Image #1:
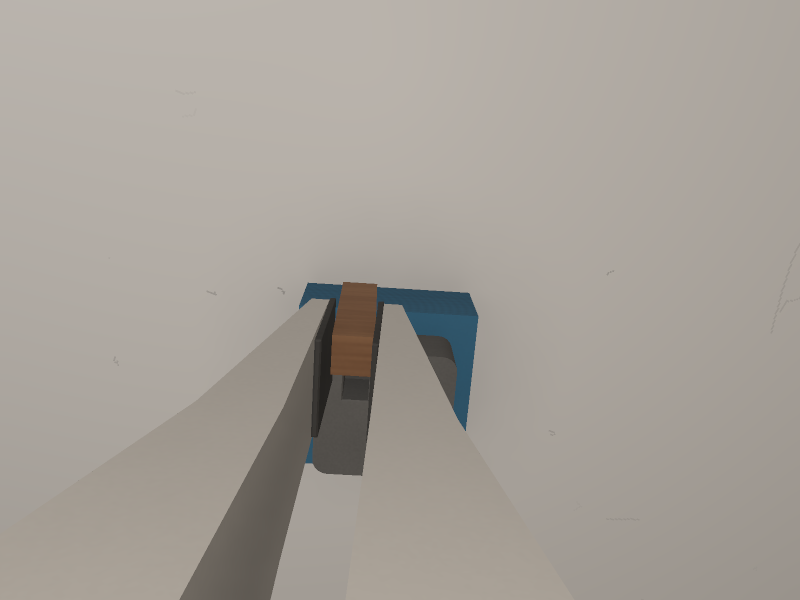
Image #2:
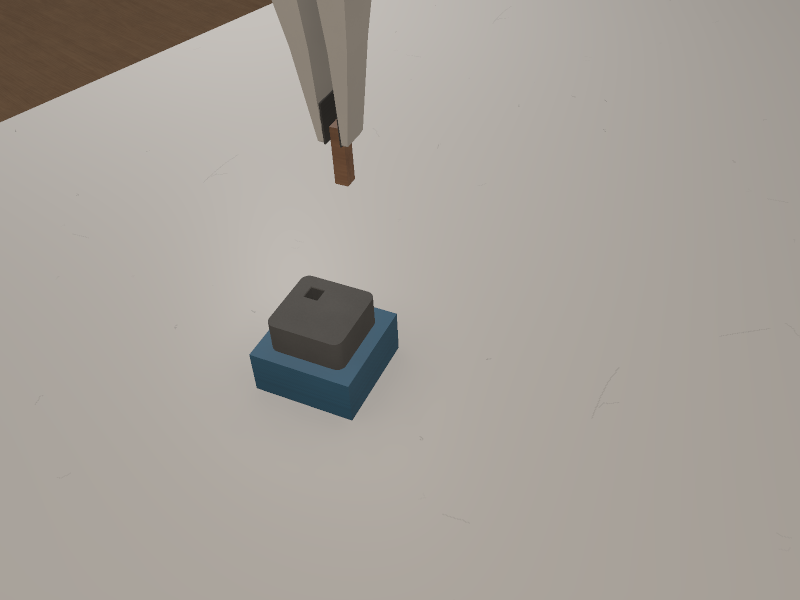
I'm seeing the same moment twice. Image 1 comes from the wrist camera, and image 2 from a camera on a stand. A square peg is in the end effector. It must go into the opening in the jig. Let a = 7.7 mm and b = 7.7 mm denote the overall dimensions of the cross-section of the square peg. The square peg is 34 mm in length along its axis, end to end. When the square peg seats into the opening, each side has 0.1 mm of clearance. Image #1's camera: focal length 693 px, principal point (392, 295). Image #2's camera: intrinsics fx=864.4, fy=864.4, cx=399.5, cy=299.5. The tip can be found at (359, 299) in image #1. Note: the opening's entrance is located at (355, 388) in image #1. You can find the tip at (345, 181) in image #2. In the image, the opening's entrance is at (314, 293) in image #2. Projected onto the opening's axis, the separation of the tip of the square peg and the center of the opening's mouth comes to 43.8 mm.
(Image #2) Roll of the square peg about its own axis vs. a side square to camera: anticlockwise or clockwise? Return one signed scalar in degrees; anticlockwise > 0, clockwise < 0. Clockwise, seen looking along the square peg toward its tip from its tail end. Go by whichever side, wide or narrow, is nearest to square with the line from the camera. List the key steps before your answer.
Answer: Across its tip, its midline runs from (338, 179) to (351, 182)
Square to the camera, that would run from (337, 181) to (352, 180)
So it's rolled about 31° clockwise
So: -31
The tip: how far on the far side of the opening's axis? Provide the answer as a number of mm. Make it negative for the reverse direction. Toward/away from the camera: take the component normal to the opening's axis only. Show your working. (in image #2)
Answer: Image #2: tip at (345, 181), opening at (314, 293)
Image #1: tip at (359, 299), opening at (355, 388)
Let g be the gap along the axis, d the offset away from image #2's camera, and s the offset to the right in image #2
s ≈ 23.2 mm
In image #2 it looks 56.1 mm out along the axis: 0.75 g + 0.66 d - 0.02 s = 56.1
In image #1 it looks -20.2 mm out along the axis: 0.42 g - 0.75 d - 0.51 s = -20.2
Solving: g = 43.9 mm, d = 35.8 mm
So: 35.8
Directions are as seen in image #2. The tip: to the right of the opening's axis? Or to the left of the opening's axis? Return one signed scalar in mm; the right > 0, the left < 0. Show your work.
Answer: Tip at (345, 181), opening at (314, 293)
Gap along the axis ≈ 43.8 mm
Pushed straight in, it lands at (351, 246)
Its miss has a component of 42.8 px to the right
Scale that way ≈ 1.85 px/mm
Offset = 42.8 / 1.85 = 23.1 mm
So: 23.1
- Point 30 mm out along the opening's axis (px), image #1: (351, 437)
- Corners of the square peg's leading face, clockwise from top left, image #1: (343, 281), (377, 283), (375, 316), (341, 314)
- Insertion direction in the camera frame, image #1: [-0.01, -0.30, 0.96]
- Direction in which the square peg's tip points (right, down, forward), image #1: [-0.01, -0.30, 0.96]
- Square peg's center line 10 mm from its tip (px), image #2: (343, 165)
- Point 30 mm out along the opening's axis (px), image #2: (307, 249)
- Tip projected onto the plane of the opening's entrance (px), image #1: (364, 253)
